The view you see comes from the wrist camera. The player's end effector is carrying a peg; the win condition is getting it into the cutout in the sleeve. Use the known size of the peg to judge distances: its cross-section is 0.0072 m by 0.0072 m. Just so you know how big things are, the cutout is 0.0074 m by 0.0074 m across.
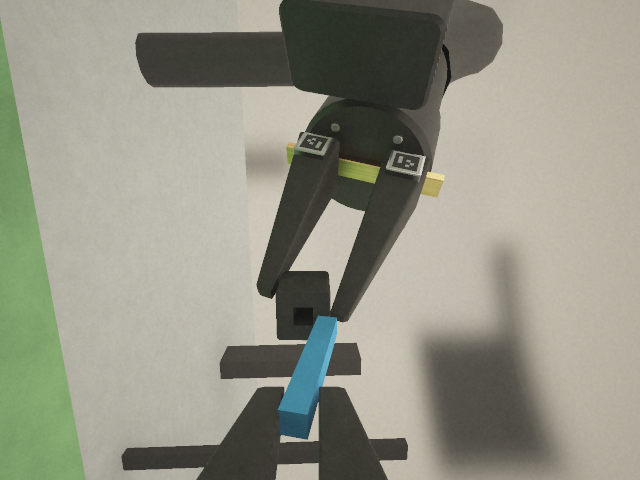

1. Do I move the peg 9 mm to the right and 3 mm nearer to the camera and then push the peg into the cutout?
No. That move goes the wrong way. Tilt the peg's rear end 12 degrees to the right, pivoting on its tip. Move the peg 9 mm to the left and 3 mm nearer to the camera. Then guide it straight in.
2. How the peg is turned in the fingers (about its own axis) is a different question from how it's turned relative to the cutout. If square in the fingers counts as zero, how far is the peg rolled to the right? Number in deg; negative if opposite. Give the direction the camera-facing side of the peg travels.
0
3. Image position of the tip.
(327, 325)
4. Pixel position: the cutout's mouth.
(303, 316)
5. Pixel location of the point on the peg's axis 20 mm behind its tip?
(316, 357)
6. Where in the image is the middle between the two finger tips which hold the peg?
(301, 394)
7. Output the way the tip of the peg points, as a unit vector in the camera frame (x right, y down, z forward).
[0.20, -0.25, 0.95]
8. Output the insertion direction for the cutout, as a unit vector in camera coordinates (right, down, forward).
[0.00, -0.25, 0.97]
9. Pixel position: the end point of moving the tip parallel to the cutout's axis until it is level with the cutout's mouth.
(327, 323)
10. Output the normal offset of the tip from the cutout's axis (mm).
10
